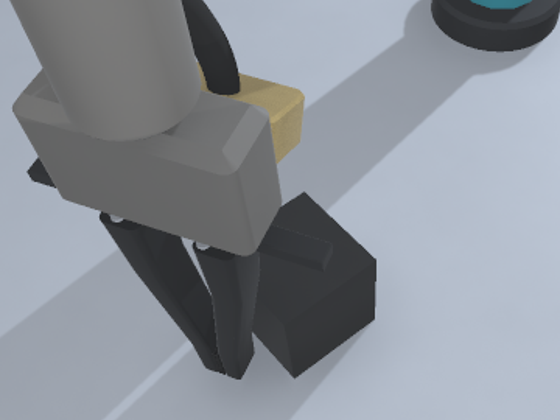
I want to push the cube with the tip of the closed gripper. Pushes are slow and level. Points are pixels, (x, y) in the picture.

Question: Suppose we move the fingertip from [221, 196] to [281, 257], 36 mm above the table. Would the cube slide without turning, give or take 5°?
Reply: Yes.
